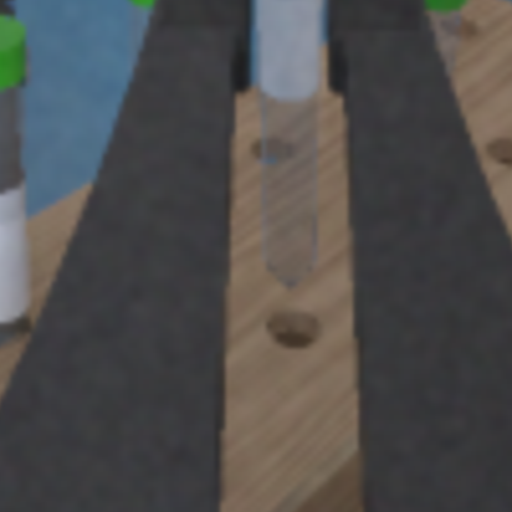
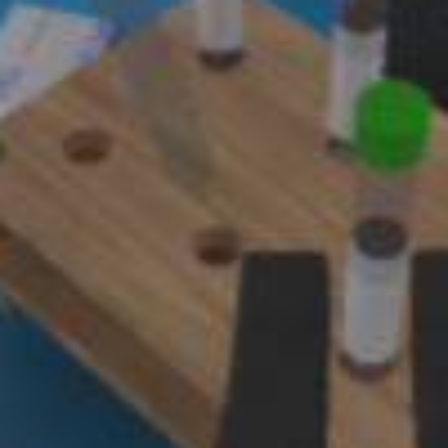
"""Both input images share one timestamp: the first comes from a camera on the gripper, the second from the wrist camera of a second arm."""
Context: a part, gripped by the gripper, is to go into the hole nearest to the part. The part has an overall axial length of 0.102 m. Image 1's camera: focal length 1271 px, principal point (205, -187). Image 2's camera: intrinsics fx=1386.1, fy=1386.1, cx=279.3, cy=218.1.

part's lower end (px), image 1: (290, 282)
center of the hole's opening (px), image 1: (293, 328)
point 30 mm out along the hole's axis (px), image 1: (303, 180)
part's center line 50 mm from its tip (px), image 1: (289, 78)
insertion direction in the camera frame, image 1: [-0.03, 0.93, 0.37]
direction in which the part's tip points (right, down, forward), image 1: [0.04, 0.79, 0.61]
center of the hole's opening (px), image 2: (218, 246)
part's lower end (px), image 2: (203, 195)
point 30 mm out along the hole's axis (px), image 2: (214, 121)
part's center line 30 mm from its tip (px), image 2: (144, 56)
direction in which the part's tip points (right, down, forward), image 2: [0.26, 0.69, 0.67]
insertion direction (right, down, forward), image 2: [-0.01, 0.66, 0.75]
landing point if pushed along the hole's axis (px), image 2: (205, 240)
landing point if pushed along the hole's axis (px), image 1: (286, 338)
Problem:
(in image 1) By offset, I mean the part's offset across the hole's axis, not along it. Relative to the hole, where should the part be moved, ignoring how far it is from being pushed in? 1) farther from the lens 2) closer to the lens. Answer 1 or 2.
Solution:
1
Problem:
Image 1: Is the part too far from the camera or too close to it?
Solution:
Too close to the camera, by 2.4 mm.
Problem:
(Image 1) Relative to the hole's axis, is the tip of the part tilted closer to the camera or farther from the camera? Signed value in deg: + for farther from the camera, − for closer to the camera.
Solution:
+16
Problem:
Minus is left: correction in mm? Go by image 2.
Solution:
2.1 mm
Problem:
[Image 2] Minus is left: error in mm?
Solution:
-2.1 mm
